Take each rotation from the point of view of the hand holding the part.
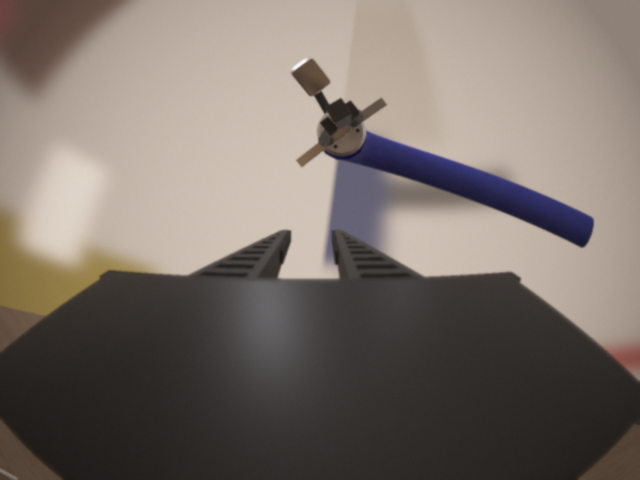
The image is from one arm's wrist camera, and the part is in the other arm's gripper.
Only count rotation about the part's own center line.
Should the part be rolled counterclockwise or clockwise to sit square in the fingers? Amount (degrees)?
clockwise, 6.0°

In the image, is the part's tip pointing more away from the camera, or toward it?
toward
